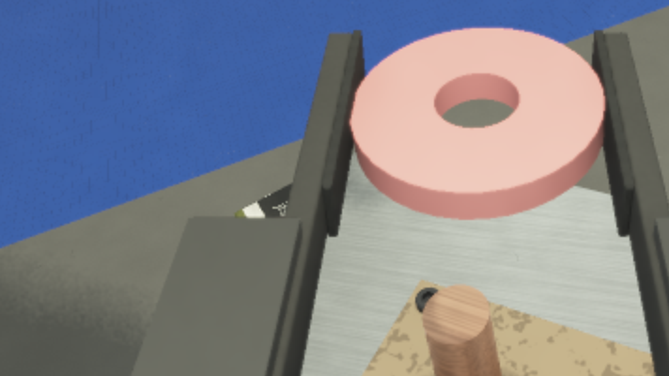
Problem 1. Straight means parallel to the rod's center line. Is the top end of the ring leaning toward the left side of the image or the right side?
Right side

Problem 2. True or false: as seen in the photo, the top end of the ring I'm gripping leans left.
False

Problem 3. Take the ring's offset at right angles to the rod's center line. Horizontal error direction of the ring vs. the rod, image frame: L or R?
R

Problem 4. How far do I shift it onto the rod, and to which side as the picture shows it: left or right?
9.8 mm to the left

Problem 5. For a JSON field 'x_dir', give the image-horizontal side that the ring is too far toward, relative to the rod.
right

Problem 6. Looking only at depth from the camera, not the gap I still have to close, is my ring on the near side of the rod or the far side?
It's on the far side.
